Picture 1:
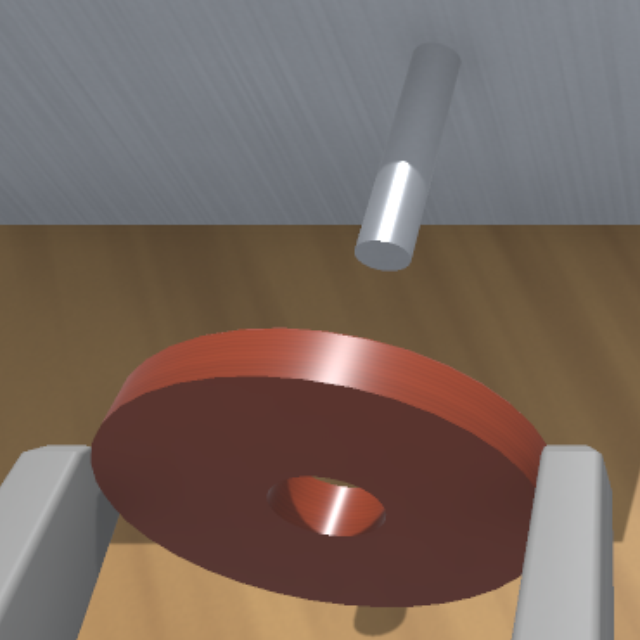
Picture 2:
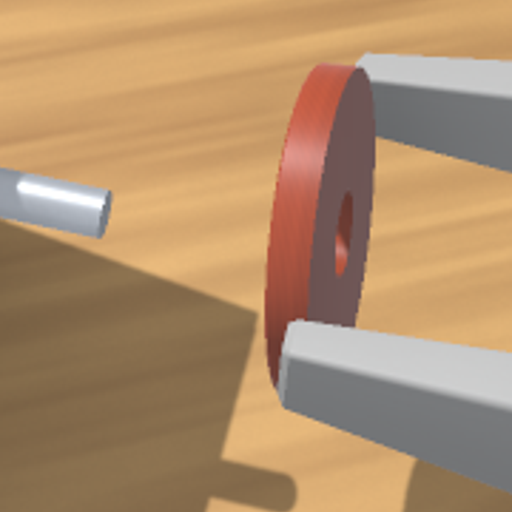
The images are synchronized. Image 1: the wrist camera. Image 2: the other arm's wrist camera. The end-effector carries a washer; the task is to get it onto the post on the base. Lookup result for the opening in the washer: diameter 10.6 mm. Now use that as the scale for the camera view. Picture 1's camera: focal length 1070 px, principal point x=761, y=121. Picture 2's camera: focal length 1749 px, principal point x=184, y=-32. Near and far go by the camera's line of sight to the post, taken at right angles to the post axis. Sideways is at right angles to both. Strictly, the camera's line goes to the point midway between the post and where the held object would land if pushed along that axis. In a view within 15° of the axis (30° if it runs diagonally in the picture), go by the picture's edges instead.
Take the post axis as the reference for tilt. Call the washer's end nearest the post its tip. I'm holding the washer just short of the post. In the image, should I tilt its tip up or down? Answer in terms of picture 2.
Up

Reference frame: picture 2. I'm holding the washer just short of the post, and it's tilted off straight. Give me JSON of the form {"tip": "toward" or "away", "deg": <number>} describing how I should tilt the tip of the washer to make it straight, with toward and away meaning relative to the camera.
{"tip": "toward", "deg": 7}

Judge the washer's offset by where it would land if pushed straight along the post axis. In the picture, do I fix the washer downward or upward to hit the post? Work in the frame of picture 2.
Fix it downward in the picture.

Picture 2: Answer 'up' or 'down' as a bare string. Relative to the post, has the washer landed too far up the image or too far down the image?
up

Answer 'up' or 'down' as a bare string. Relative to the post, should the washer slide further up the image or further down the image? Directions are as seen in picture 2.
down
